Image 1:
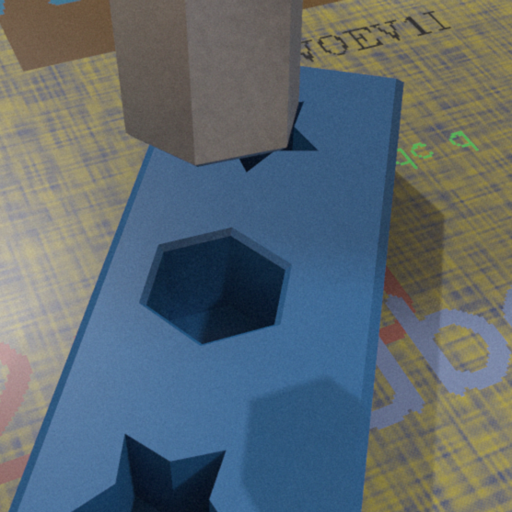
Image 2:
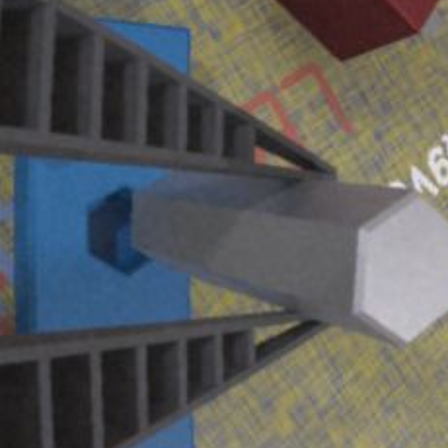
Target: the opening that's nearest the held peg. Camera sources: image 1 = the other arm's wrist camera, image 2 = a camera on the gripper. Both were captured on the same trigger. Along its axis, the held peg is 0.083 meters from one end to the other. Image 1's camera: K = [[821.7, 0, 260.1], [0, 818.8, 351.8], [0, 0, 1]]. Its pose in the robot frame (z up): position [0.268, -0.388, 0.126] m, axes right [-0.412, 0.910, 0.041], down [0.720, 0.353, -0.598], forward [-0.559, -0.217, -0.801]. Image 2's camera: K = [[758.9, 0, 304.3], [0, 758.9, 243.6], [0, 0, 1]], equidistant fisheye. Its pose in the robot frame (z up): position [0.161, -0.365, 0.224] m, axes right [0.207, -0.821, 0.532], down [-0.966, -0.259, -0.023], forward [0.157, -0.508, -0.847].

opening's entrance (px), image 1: [217, 283]
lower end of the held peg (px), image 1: [215, 123]
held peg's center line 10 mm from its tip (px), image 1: [212, 50]
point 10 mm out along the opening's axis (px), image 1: [217, 240]
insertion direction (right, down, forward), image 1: [-0.04, 0.60, 0.80]
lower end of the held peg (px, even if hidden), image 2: [170, 219]
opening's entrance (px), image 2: [125, 229]
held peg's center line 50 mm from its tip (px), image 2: [288, 244]
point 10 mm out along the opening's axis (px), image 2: [137, 227]
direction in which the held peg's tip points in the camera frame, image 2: [-0.58, -0.12, 0.81]
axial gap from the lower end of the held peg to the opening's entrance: 33.0 mm
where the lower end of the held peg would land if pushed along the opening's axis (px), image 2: [126, 225]
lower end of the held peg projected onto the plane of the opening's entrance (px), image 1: [215, 287]
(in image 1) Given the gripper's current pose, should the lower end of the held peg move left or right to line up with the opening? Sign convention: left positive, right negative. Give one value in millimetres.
-0.2
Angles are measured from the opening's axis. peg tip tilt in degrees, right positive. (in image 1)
1.8
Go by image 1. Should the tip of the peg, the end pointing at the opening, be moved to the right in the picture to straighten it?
No
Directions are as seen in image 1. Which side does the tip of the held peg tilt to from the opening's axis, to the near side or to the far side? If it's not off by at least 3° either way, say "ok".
near side
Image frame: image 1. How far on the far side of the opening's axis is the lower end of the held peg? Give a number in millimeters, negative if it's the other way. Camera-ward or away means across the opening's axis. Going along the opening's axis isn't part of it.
-1.0
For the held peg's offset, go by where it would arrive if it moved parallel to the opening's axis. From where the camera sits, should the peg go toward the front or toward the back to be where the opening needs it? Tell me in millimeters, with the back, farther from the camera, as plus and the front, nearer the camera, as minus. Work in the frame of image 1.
+1.0 mm
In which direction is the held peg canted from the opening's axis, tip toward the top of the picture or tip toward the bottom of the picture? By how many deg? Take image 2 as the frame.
up, 8.5°
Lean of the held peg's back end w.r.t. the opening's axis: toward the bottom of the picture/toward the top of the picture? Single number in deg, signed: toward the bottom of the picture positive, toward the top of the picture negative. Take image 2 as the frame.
8.5
